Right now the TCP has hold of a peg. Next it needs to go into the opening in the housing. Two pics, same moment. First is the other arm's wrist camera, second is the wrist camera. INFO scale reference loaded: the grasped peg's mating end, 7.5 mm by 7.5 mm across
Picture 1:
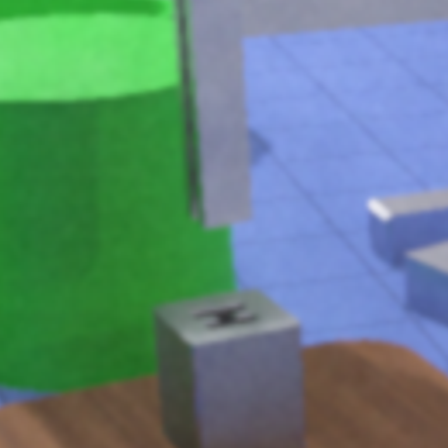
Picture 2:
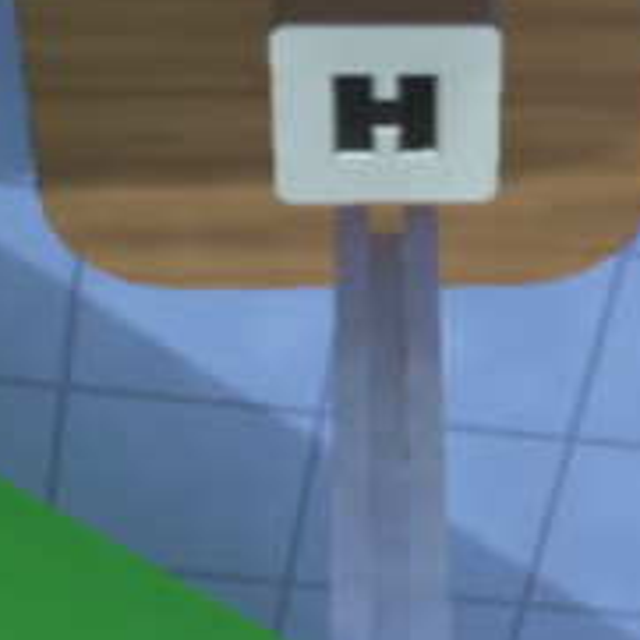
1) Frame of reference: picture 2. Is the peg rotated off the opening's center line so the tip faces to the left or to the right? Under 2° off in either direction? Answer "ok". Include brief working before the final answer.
Tip at (386, 243)
30 mm back along its center line: (389, 540)
If it were straight, that would be at (389, 540)
The difference has a component of 0.0 px to the right
At about 15.03 px/mm, that's 0.0 / 15.03 = 0.0 mm
Its back end leans asin(0.0 / 30) = 0° that way
Answer: ok
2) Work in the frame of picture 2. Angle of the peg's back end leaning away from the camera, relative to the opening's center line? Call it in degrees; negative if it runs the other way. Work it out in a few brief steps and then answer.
Tip at (386, 243)
30 mm back along its center line: (389, 540)
If it were straight, that would be at (389, 540)
The difference has a component of 0.0 px nearer to the camera
At about 10.2 px/mm, that's 0.0 / 10.2 = 0.0 mm
Its back end leans asin(0.0 / 30) = 0° that way
Answer: 0
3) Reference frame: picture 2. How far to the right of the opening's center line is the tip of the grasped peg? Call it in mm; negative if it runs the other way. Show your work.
Tip at (386, 243), opening at (386, 116)
Gap along the axis ≈ 15.3 mm
Pushed straight in, it lands at (385, 116)
Its miss has a component of 1.3 px to the left
Scale that way ≈ 12.69 px/mm
Offset = 1.3 / 12.69 = 0.1 mm
Answer: -0.1
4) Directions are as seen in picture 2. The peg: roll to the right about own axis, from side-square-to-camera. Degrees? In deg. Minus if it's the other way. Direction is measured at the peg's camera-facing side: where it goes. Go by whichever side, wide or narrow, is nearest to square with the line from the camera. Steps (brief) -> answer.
Across its tip, its midline runs from (336, 244) to (436, 243)
Square to the camera, that would run from (336, 244) to (436, 243)
So it's rolled about 0°
Answer: 0
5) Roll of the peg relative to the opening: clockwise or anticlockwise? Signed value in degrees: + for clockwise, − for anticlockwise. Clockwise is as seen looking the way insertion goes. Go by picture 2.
0
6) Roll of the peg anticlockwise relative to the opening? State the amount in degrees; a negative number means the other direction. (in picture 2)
0
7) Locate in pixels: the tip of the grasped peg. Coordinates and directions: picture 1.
(219, 217)
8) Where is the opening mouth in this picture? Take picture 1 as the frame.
(225, 315)
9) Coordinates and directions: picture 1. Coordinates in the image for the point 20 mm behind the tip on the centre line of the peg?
(211, 82)
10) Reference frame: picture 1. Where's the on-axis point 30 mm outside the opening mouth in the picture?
(213, 118)
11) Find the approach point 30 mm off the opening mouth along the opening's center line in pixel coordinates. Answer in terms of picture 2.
(389, 381)
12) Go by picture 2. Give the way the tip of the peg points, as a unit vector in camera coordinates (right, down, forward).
[-0.06, -0.66, 0.75]
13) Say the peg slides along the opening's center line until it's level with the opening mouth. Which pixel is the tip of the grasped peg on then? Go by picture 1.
(225, 315)
